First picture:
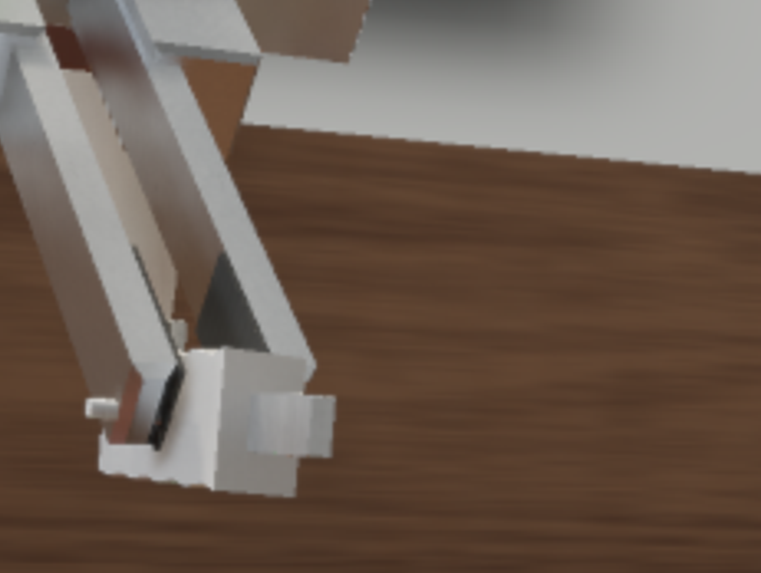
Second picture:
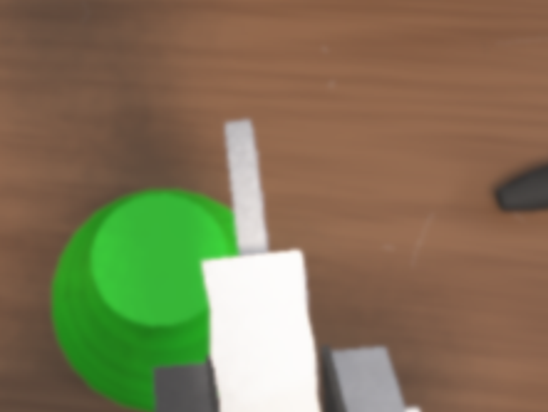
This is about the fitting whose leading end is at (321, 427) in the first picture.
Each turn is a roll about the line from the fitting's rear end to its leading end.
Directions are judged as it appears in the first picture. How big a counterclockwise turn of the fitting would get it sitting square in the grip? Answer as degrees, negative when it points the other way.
6
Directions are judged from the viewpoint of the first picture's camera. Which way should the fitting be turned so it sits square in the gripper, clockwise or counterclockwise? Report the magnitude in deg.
Counterclockwise, 6 degrees
